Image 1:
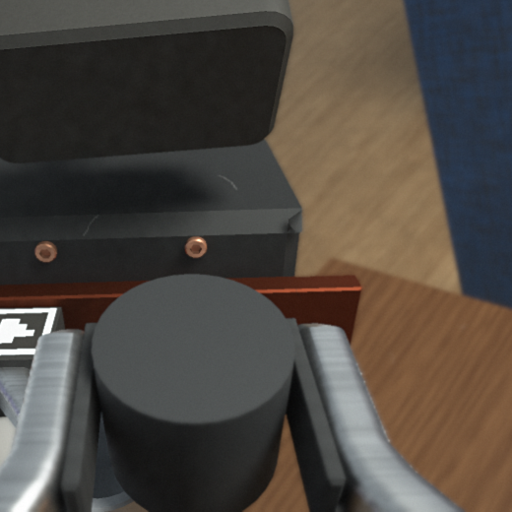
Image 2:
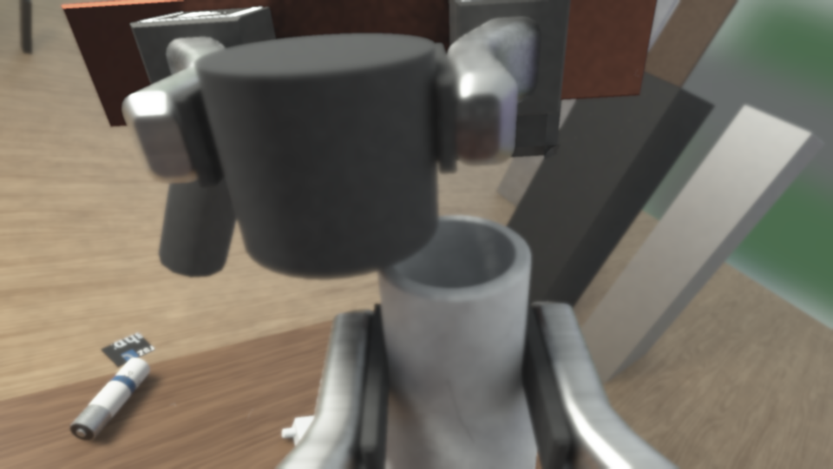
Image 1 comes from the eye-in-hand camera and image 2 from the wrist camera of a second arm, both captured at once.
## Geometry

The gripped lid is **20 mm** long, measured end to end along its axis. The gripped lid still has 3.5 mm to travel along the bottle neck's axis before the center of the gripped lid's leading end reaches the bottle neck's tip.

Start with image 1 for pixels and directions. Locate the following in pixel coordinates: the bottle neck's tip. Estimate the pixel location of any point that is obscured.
(101, 446)

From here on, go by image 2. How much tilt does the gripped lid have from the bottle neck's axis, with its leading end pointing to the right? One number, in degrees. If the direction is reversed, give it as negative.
-1

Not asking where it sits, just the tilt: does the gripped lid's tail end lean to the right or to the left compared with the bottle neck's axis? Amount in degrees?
Right, 1°

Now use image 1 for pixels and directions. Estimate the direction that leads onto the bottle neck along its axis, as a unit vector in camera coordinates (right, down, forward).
[0.03, 0.81, 0.58]

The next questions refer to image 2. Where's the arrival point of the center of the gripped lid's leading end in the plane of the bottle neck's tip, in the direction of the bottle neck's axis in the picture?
(347, 248)

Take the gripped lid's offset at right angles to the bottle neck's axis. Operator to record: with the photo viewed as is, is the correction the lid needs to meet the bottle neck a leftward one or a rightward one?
Rightward

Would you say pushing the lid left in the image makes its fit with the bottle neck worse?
Yes

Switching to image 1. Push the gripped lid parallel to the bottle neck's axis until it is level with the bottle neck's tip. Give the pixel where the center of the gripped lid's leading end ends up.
(192, 454)

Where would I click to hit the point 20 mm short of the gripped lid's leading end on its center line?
(191, 338)

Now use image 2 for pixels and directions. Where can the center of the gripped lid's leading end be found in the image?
(343, 224)

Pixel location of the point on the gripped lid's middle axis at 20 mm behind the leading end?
(318, 52)

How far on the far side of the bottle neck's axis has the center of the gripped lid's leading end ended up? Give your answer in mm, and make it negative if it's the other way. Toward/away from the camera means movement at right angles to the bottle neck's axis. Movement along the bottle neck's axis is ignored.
+2.6

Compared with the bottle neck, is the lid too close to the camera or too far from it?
Too far

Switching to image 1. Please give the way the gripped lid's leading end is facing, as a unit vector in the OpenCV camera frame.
[0.04, 0.81, 0.58]

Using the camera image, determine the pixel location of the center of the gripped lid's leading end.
(192, 439)

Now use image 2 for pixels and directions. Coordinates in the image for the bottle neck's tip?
(452, 250)
